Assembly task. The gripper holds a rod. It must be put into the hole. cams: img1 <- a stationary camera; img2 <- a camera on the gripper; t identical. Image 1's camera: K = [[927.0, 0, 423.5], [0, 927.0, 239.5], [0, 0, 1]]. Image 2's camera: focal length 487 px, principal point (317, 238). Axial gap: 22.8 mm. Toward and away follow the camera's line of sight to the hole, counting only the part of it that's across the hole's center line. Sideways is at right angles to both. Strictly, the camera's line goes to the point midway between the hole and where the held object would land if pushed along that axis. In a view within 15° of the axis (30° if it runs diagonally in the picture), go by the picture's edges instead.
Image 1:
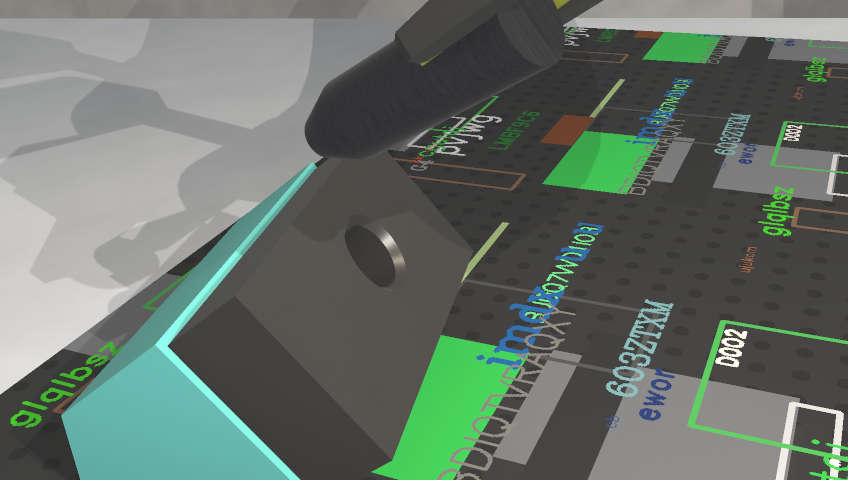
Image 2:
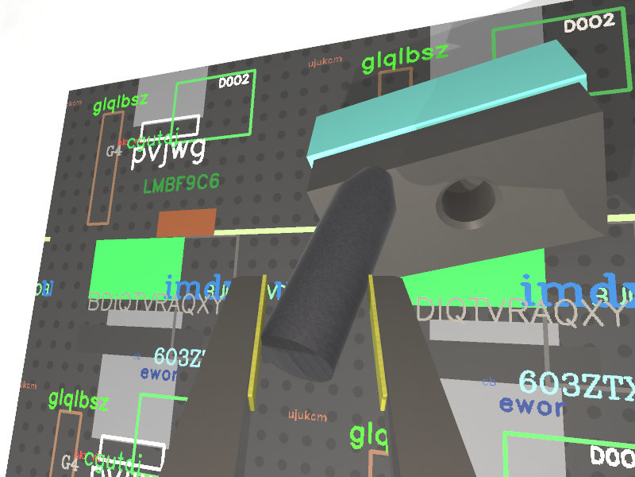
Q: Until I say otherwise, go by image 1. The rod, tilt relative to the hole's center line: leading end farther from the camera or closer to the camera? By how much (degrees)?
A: Farther, 18°
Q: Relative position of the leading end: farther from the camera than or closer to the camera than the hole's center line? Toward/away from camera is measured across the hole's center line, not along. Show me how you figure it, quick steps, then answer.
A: Image 1: leading end at (323, 135), hole at (376, 252)
Image 2: leading end at (376, 179), hole at (469, 204)
Let g be the gap along the axis, d the offset away from image 1's camera, and s the offset downward in image 1
s ≈ -28.2 mm
In image 1 it looks 5.0 mm out along the axis: 0.86 g + 0.51 d + 0.04 s = 5.0
In image 2 it looks -22.5 mm across the axis (right is positive): 0.99 d - 0.15 s = -22.5
Solving: g = 23.1 mm, d = -27.0 mm
=> Closer
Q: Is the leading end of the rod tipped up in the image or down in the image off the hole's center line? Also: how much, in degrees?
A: Up, 8°
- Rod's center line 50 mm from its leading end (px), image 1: (496, 36)
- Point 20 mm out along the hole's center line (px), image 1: (435, 210)
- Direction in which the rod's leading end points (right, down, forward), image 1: [-0.67, 0.26, 0.70]
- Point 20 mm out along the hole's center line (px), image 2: (477, 241)
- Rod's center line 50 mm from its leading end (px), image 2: (308, 329)
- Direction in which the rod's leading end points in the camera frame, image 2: [0.37, -0.72, 0.58]
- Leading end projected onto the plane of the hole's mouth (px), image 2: (377, 141)
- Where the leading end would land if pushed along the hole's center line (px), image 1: (252, 193)
